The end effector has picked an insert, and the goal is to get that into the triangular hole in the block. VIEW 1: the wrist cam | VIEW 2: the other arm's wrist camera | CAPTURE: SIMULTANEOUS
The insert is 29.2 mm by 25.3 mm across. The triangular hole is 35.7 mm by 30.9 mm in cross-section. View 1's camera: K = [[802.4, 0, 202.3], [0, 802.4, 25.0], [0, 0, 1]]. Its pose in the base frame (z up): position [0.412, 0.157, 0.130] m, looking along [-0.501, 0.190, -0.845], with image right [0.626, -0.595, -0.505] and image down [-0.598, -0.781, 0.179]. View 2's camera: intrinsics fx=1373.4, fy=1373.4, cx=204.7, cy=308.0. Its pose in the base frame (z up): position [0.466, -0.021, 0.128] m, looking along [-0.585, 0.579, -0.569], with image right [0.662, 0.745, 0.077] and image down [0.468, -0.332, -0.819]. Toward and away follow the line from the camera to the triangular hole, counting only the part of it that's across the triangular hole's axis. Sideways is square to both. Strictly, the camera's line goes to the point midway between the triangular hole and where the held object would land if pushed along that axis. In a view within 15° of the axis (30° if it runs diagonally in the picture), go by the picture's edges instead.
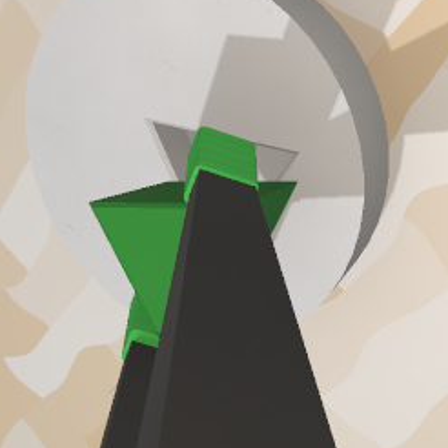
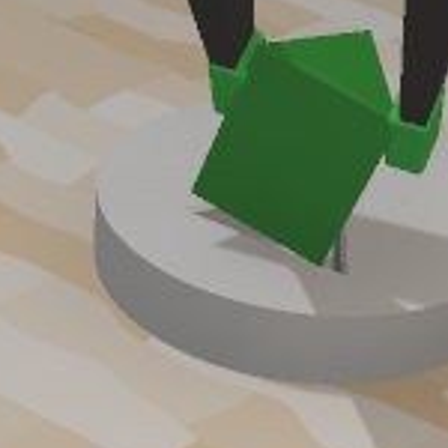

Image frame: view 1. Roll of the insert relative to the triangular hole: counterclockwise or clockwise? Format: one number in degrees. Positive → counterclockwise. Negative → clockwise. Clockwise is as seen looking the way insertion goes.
11

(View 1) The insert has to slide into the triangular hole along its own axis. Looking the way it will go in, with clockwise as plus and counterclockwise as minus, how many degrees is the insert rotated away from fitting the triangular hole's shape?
-11°

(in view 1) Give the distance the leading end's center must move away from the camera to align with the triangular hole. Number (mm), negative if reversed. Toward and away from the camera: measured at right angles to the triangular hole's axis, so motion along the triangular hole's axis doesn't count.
2.2

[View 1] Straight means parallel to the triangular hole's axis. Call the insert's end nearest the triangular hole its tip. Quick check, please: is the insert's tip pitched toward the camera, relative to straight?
No

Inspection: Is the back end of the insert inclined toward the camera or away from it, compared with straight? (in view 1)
The back end is inclined 17° toward the camera.

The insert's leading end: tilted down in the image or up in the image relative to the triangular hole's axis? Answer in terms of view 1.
down

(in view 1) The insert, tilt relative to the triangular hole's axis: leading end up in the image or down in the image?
down
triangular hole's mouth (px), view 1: (216, 182)
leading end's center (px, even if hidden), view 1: (234, 221)
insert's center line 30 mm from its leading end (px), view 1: (179, 246)
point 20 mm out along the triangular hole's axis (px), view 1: (167, 216)
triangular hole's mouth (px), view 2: (290, 218)
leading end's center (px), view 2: (269, 211)
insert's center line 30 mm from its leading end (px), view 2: (328, 93)
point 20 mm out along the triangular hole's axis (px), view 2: (301, 132)
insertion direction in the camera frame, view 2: [-0.08, 0.82, 0.57]
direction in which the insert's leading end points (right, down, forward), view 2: [-0.33, 0.68, 0.65]
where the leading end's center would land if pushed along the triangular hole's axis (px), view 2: (266, 236)
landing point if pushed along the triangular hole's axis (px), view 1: (246, 210)
